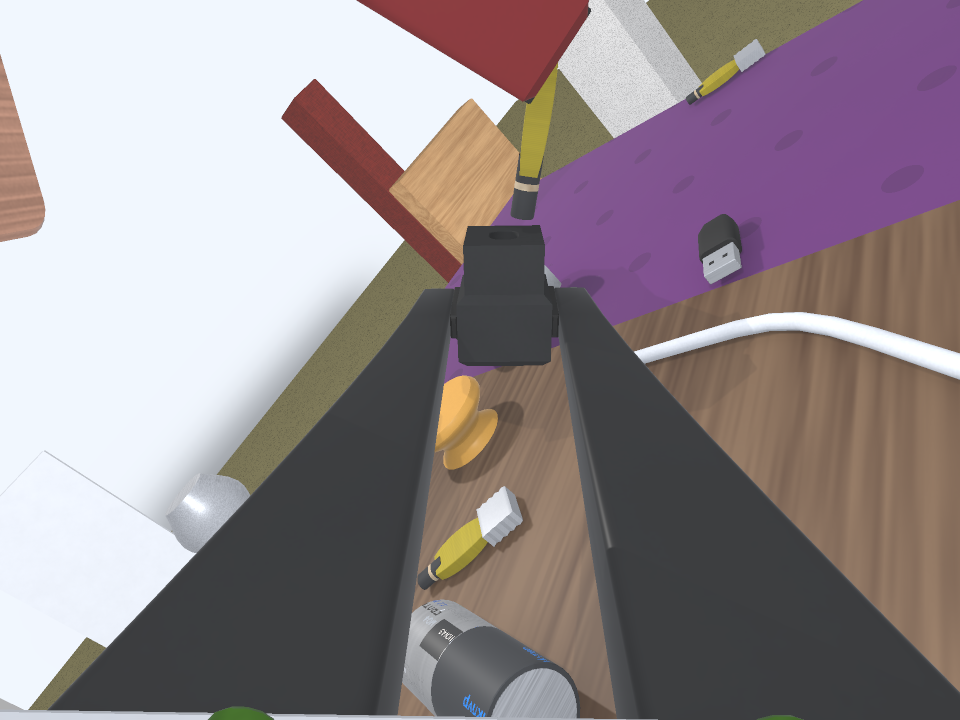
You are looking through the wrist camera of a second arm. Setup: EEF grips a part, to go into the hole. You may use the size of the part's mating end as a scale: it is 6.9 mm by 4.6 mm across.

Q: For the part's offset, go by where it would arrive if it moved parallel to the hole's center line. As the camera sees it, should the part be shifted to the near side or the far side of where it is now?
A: the near side

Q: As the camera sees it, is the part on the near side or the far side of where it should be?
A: the far side

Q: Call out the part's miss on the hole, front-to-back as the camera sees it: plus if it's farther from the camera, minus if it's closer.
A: +2.0 mm

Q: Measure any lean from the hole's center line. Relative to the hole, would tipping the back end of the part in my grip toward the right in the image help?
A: No

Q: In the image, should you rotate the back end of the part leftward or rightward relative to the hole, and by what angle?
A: Leftward, 8°

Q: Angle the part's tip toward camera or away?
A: toward

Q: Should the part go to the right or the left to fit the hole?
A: It should go to the left.
